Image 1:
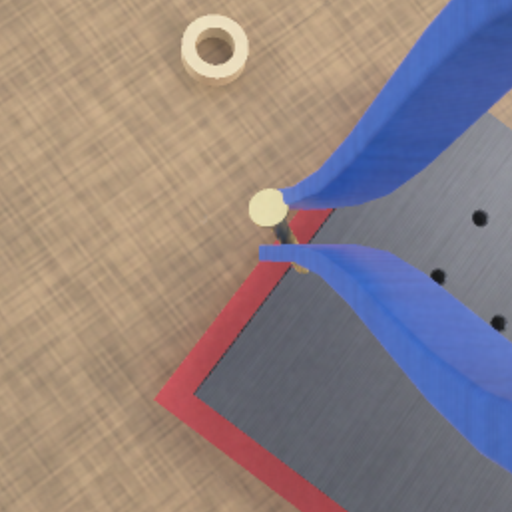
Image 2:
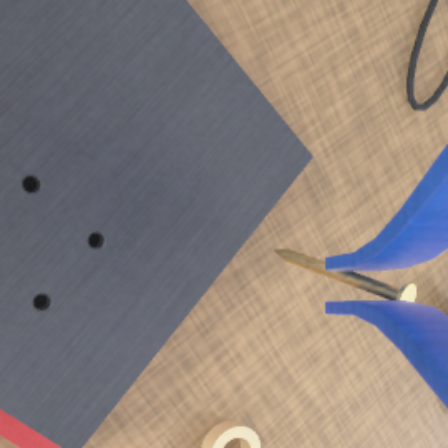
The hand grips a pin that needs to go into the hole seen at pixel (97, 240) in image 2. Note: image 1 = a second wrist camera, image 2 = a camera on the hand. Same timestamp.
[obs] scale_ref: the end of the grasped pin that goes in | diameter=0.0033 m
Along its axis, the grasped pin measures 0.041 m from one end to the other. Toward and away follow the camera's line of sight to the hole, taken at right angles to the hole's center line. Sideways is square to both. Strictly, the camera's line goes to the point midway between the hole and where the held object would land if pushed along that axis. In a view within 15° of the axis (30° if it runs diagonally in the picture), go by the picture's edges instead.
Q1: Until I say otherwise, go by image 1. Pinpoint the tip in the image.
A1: [306, 272]

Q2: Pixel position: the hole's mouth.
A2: [438, 277]

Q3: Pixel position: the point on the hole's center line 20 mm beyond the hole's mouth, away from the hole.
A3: [466, 267]

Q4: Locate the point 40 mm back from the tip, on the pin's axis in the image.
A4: [268, 208]

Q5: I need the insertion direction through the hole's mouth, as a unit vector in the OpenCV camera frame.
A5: [-0.14, 0.15, 0.98]

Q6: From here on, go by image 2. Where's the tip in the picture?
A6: [274, 250]

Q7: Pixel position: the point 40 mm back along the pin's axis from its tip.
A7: [405, 298]

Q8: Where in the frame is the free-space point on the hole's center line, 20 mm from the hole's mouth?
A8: [126, 247]

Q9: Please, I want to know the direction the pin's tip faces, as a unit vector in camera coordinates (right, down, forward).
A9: [-0.80, -0.32, 0.51]

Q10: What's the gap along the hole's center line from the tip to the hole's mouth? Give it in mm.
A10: 21.3 mm

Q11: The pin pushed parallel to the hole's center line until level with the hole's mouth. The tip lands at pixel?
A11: [234, 243]

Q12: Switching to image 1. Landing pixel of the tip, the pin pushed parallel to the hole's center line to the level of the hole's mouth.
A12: [292, 283]

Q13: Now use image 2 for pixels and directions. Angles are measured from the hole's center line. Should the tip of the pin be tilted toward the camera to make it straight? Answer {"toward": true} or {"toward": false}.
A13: {"toward": false}

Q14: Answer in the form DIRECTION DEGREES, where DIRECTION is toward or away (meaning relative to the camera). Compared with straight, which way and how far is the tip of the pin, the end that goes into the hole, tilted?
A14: toward 20

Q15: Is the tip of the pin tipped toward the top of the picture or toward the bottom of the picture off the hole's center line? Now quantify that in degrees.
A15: Up, 8°

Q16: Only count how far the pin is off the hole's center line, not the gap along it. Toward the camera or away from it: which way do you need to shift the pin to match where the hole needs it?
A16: Toward

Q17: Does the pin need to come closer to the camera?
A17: Yes.

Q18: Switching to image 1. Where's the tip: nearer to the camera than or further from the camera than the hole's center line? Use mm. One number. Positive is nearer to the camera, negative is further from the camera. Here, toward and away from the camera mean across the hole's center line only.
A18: 35.2

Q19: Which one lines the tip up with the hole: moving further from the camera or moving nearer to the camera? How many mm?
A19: Further, 35.2 mm
